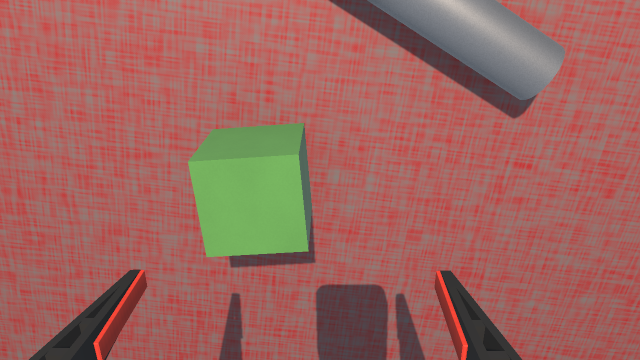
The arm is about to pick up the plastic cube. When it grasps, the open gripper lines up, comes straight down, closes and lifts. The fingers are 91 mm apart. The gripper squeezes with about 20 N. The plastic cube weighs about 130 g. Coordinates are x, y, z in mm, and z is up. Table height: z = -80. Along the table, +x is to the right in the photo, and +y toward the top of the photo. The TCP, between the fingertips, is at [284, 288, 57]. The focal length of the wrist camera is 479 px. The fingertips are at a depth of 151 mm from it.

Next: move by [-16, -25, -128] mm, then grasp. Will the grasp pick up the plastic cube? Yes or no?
Yes

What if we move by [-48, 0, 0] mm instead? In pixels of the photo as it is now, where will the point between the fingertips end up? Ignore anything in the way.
[139, 276]
